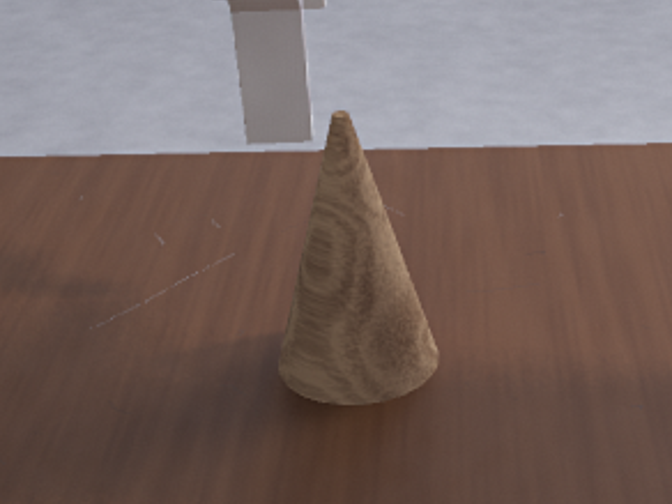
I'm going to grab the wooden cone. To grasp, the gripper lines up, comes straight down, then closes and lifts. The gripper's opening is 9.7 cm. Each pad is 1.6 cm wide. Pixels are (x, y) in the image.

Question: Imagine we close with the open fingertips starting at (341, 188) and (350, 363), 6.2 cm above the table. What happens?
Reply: A finger hits the wooden cone on the way in.
